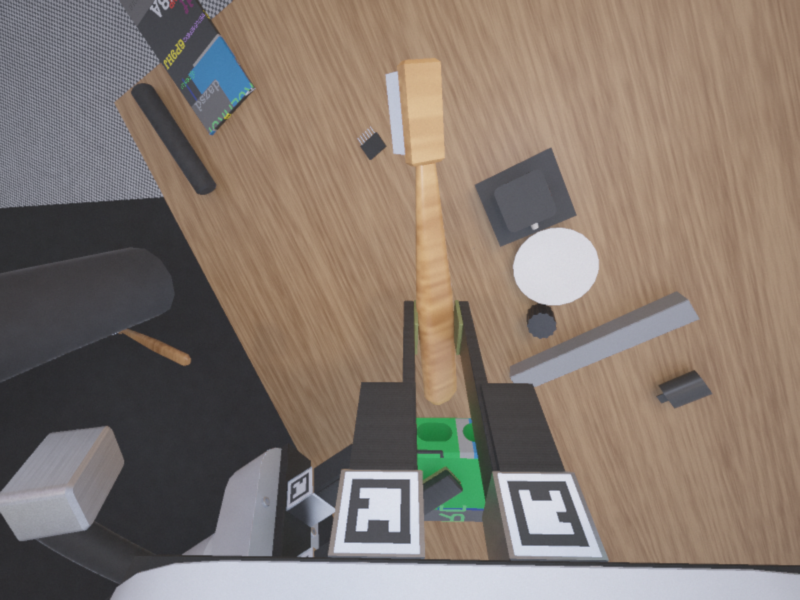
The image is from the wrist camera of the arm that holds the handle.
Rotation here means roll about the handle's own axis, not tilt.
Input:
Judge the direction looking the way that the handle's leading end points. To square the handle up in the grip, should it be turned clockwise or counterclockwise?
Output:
clockwise

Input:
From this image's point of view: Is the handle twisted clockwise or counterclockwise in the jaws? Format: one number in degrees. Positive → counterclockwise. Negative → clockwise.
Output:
+29
